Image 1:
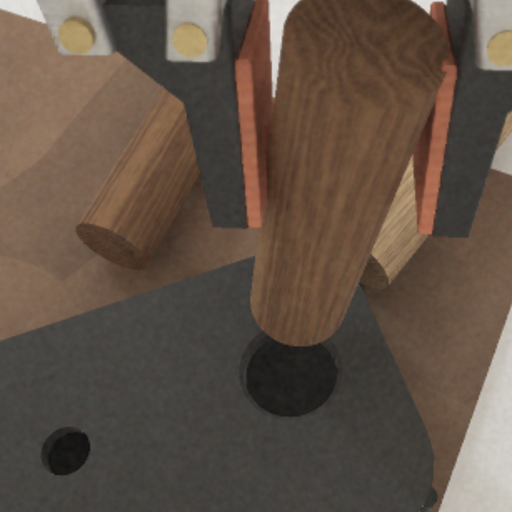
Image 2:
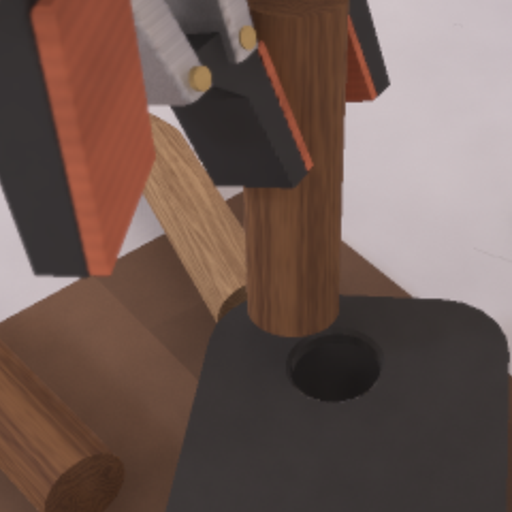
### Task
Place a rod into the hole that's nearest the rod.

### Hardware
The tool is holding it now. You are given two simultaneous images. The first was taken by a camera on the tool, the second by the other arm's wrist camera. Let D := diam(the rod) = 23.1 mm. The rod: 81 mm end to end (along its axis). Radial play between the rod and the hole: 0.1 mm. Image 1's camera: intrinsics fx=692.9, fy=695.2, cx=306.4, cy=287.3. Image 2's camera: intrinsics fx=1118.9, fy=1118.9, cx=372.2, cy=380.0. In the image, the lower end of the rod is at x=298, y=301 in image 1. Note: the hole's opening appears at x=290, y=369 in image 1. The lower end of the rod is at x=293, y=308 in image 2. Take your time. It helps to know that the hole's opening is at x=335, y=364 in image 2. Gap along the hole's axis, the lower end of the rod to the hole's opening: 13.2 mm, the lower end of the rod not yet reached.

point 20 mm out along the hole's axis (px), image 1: x=285, y=337
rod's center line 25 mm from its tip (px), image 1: x=312, y=249
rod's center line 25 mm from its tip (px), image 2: x=293, y=225
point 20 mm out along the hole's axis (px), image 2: x=330, y=309
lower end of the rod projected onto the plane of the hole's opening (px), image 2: x=297, y=343
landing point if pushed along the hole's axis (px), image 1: x=300, y=324
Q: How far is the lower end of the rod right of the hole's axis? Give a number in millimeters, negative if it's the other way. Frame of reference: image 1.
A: 4.0
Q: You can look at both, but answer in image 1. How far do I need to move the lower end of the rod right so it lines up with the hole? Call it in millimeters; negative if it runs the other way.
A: -4.0
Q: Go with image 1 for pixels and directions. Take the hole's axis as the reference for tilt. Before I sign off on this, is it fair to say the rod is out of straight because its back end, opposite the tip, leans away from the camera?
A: No
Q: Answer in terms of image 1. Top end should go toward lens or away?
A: away
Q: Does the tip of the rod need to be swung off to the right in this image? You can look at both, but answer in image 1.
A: Yes.
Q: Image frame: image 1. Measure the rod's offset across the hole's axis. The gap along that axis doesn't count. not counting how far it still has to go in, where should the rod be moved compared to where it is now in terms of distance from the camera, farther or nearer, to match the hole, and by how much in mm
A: nearer, 11.8 mm
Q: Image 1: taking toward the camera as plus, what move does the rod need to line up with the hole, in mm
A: +11.8 mm
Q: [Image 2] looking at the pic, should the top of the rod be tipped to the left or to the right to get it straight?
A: left
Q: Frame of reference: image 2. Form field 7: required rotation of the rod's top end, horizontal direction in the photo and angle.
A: Left, 5°
